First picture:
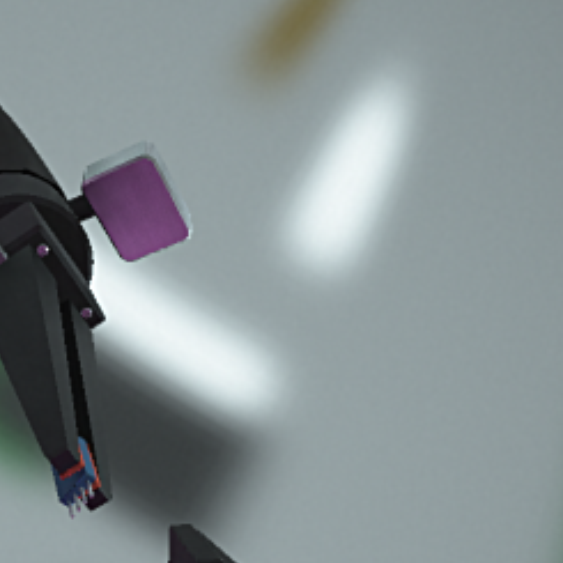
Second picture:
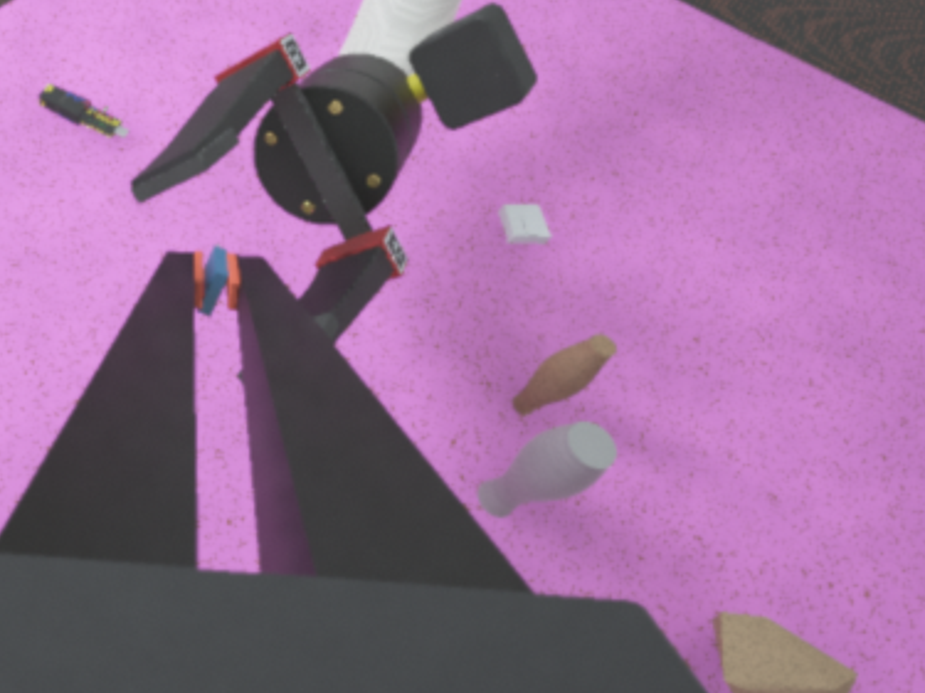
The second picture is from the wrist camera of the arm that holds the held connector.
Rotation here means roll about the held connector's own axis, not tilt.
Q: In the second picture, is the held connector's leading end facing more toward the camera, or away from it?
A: away

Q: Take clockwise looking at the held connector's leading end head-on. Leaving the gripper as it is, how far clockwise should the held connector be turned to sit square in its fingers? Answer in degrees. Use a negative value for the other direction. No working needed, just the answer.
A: 19
